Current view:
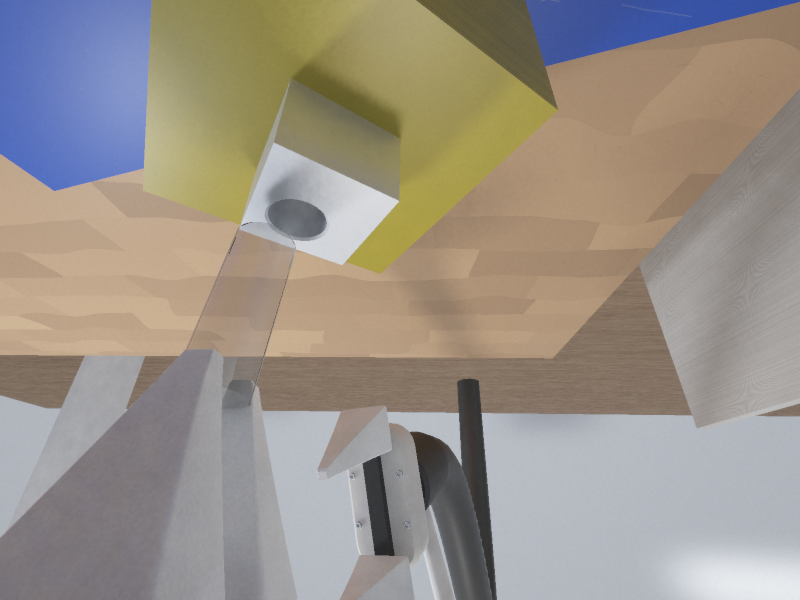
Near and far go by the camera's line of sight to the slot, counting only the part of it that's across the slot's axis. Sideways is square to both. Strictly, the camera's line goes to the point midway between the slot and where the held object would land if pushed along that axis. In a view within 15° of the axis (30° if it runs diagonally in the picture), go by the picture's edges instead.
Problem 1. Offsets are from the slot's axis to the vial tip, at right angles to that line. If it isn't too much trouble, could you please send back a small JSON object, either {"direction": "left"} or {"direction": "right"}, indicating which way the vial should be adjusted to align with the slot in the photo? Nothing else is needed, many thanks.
{"direction": "right"}

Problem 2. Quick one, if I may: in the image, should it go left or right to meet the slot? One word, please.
right

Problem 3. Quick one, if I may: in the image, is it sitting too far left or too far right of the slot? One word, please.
left

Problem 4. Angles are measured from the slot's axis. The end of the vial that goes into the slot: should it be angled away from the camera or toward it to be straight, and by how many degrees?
Toward the camera, 3°

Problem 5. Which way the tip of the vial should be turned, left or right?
It should be turned to the left.
